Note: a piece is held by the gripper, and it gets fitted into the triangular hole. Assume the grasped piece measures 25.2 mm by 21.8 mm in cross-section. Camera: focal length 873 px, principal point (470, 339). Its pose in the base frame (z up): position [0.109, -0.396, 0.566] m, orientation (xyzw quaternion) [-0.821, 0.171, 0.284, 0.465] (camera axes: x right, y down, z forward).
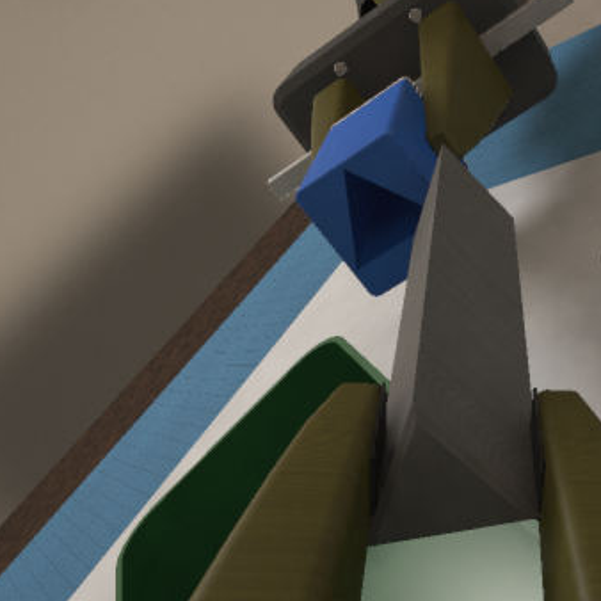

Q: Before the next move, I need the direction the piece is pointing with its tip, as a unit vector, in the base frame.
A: [0.00, 1.00, -0.04]
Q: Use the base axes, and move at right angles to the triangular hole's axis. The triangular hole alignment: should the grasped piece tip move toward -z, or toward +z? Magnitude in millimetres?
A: +z, 7 mm
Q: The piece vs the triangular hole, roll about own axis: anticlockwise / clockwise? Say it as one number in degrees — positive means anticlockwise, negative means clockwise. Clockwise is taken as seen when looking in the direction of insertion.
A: -21
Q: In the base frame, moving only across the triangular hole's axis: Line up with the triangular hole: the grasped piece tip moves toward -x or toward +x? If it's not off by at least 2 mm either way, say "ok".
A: -x
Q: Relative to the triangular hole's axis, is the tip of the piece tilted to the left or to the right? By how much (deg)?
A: 0°
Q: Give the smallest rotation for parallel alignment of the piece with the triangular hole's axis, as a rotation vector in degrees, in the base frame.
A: [0, 0, 0]
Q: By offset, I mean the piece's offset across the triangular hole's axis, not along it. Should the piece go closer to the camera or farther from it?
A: Farther
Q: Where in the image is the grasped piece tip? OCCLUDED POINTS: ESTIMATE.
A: (456, 199)
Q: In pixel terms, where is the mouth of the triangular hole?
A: (381, 219)
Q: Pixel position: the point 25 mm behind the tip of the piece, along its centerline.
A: (454, 238)
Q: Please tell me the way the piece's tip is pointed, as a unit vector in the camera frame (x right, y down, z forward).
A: [0.01, -0.49, 0.87]
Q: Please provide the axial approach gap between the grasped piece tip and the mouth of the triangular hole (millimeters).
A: 1 mm
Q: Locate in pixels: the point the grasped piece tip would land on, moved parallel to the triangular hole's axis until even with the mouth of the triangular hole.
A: (456, 197)
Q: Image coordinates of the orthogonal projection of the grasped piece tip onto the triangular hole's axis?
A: (380, 221)
